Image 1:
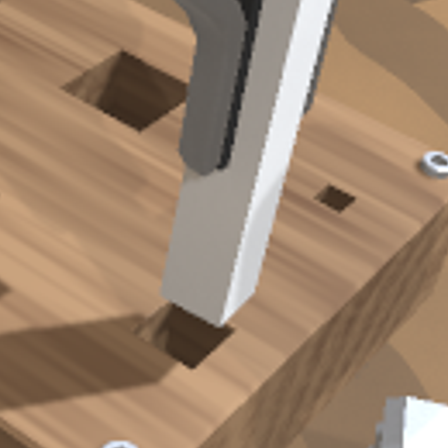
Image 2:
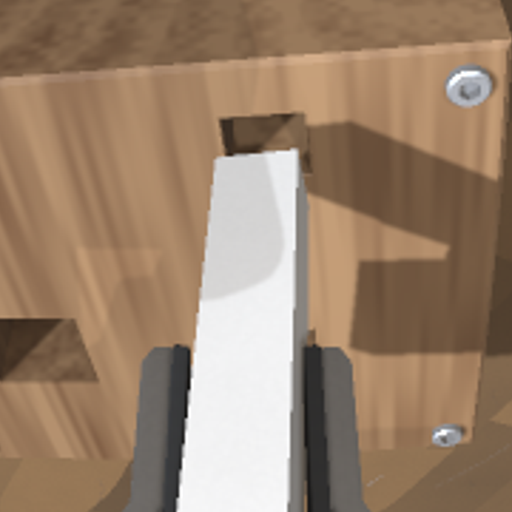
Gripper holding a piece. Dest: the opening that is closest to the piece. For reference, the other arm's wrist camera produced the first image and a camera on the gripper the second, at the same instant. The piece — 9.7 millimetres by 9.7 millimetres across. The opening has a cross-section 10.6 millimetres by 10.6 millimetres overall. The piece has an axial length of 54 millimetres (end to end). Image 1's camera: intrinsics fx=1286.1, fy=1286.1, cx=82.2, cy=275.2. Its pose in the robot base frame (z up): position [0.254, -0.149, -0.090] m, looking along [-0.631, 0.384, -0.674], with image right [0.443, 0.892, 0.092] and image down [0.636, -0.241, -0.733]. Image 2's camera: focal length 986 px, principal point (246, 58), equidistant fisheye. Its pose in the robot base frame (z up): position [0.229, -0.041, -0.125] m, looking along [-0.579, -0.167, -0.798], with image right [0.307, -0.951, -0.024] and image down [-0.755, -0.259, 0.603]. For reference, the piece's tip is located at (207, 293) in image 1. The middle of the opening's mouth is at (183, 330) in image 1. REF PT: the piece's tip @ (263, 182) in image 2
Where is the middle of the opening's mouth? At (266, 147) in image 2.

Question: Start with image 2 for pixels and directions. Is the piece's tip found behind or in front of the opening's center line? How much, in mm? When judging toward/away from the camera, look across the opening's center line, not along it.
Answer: In front, 2.4 mm
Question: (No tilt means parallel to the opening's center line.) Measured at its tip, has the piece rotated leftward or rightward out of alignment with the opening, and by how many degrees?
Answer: Rightward, 2°
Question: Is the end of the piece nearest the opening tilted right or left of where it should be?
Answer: right
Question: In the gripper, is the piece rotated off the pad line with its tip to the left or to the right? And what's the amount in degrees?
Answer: Right, 3°
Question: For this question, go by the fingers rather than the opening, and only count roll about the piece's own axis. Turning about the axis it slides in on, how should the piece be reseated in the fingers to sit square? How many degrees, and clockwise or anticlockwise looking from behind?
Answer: 11 degrees clockwise
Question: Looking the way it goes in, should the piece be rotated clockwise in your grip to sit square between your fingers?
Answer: Yes
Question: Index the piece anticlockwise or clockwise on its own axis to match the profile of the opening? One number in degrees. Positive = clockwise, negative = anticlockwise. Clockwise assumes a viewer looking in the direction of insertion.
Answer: 4
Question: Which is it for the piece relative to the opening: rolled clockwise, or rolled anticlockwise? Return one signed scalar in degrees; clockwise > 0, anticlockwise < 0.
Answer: -4
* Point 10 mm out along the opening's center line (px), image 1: (194, 279)
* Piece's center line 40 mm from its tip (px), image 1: (265, 42)
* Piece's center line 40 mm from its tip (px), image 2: (245, 480)
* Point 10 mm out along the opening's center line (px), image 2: (265, 203)
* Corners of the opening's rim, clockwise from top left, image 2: (220, 119), (304, 113), (310, 174), (230, 180)
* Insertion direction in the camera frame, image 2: [0.02, -0.60, 0.80]
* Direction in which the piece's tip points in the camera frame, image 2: [0.05, -0.61, 0.79]
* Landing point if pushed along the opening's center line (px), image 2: (264, 134)
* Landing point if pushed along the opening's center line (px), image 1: (197, 338)
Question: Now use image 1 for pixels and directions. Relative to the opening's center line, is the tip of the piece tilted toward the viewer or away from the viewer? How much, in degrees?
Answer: Toward, 2°
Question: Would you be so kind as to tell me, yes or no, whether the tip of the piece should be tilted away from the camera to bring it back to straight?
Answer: Yes
